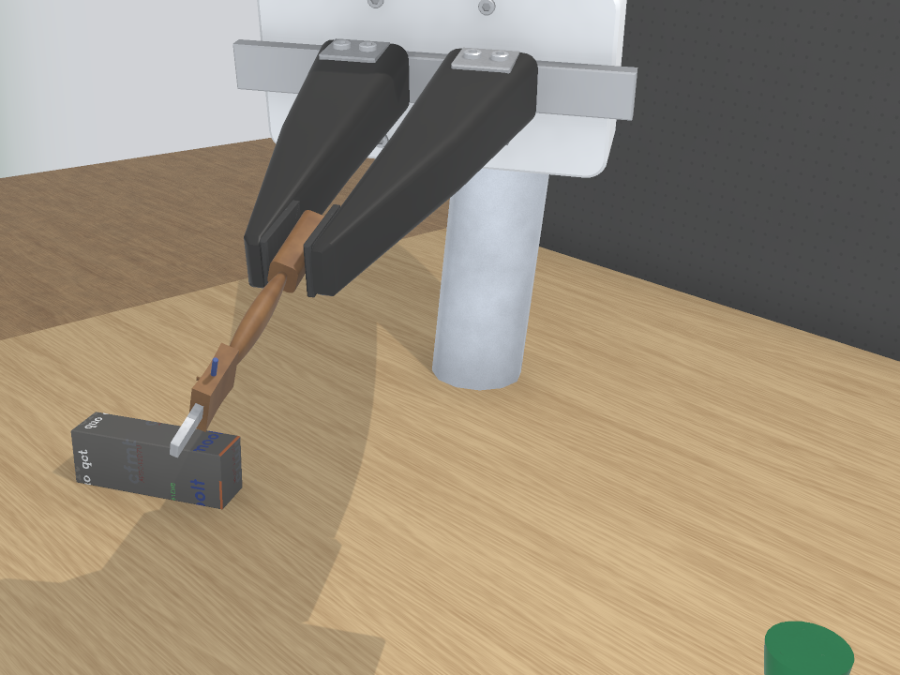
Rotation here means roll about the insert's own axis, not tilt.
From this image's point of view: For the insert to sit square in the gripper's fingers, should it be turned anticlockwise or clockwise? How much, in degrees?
Anticlockwise, 18°
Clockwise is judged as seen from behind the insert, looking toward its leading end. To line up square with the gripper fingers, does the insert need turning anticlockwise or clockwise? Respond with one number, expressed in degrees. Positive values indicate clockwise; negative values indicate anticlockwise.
18
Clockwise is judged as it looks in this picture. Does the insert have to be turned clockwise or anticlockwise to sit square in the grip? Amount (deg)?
Anticlockwise, 18°
